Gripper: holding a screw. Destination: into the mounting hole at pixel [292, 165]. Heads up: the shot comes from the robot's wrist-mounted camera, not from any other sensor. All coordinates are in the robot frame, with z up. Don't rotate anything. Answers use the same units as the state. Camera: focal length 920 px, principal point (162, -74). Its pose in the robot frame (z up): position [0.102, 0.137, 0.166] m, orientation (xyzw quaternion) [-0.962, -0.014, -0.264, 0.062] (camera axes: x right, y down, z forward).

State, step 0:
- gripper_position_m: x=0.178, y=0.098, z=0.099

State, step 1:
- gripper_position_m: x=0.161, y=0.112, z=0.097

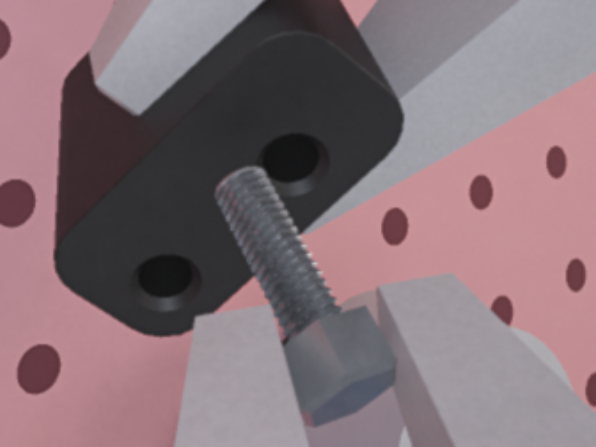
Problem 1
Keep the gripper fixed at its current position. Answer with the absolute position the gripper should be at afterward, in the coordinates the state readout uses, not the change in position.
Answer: x=0.161, y=0.112, z=0.097
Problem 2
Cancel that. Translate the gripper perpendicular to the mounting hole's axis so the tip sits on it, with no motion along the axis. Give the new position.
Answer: x=0.168, y=0.110, z=0.099
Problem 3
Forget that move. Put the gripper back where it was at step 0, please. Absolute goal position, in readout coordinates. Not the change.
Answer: x=0.178, y=0.098, z=0.099
